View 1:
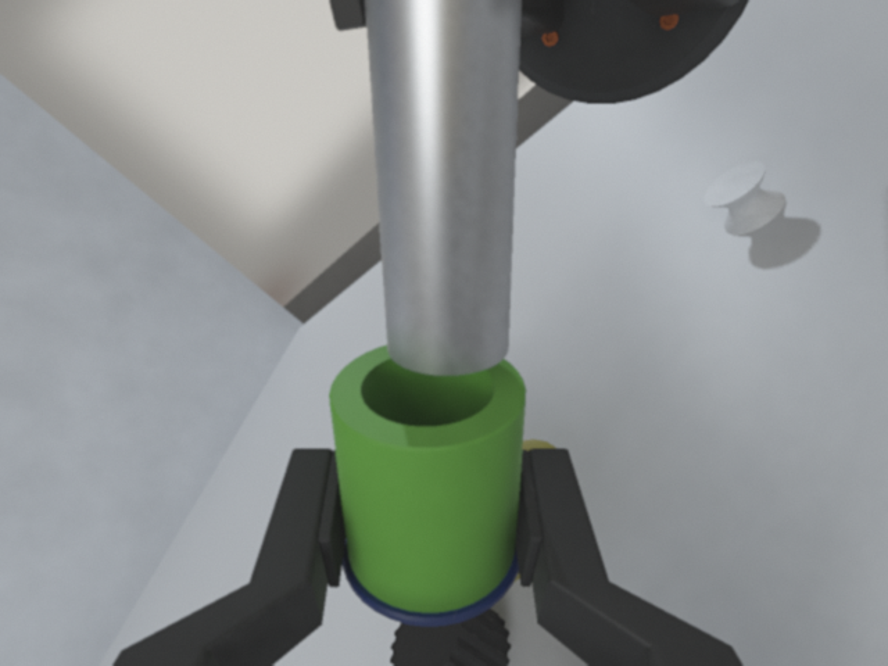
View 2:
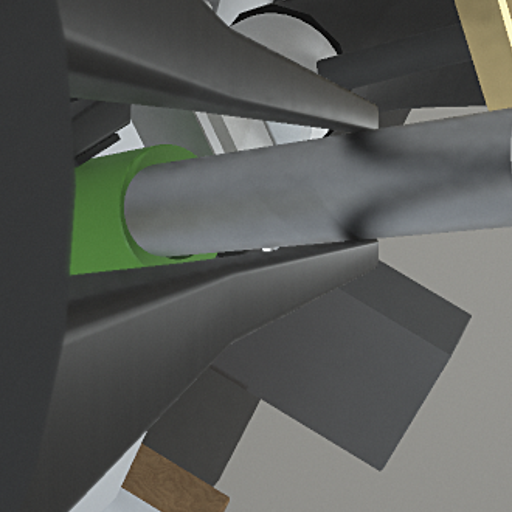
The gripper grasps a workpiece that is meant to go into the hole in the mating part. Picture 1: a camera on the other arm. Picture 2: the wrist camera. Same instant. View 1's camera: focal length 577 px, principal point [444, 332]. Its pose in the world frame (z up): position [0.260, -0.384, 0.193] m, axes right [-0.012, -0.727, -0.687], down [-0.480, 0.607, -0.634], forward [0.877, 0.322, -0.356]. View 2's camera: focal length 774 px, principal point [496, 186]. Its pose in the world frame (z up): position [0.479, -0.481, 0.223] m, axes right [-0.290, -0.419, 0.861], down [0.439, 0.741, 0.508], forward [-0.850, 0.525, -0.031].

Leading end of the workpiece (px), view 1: [448, 345]
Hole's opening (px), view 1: [427, 385]
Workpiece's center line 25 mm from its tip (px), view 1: [446, 207]
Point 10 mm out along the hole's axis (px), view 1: [426, 334]
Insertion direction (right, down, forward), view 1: [0.01, 0.88, 0.48]
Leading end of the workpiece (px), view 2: [164, 210]
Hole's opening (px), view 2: [176, 212]
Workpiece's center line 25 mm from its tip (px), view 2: [245, 200]
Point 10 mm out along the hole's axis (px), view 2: [208, 207]
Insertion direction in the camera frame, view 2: [-0.92, 0.13, 0.38]
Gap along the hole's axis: 4 mm
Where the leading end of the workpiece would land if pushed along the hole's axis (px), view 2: [151, 212]
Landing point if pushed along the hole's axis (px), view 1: [448, 364]

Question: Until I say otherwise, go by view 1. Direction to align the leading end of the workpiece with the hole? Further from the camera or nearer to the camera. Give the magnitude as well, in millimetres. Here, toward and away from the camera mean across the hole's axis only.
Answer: Nearer, 7 mm

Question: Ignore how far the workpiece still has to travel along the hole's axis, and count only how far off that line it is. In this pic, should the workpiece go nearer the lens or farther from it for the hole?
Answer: Nearer

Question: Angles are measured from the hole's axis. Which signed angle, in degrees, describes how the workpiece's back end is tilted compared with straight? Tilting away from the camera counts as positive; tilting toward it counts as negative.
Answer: +3°

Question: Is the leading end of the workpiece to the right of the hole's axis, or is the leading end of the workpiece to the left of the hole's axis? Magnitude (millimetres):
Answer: Right, 4 mm

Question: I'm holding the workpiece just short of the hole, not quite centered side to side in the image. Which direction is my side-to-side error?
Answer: Rightward.

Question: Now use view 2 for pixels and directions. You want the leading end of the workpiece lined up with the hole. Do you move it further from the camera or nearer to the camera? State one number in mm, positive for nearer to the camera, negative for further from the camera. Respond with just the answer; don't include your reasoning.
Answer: -8

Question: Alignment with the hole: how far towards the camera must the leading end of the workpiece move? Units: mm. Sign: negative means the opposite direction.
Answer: -8
